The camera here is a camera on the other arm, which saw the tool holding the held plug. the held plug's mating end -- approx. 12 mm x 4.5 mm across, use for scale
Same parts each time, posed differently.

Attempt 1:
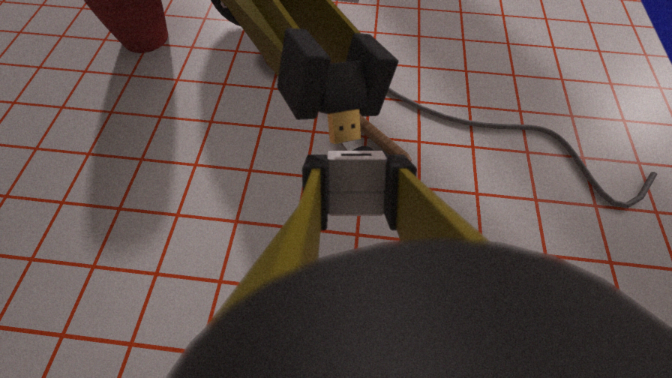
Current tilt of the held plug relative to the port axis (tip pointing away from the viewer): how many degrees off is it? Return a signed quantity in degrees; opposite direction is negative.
2
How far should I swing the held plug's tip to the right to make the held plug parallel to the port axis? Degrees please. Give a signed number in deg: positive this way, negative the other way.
-5
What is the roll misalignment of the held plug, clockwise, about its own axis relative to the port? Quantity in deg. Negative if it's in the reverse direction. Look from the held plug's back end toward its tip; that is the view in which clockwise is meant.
-28
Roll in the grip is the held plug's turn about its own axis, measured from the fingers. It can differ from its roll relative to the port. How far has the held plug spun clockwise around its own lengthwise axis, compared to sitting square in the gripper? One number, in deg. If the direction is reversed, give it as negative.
0
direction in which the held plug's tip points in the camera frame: [0.08, 0.93, 0.35]
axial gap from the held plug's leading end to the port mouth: 6.0 mm

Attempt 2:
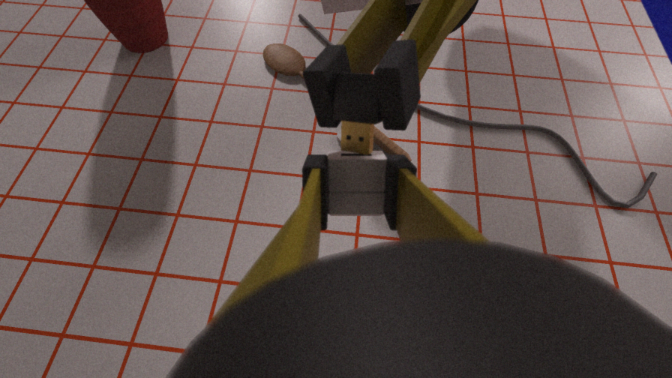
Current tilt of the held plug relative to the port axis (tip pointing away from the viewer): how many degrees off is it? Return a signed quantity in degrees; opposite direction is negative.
2
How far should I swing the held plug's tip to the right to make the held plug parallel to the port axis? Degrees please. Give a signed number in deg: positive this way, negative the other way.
2
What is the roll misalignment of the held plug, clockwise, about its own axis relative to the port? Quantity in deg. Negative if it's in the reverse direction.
27
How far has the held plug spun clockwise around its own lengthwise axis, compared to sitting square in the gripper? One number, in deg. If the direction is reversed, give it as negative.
0
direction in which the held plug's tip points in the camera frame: [-0.03, 0.94, 0.34]
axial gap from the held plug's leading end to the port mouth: 2.2 mm
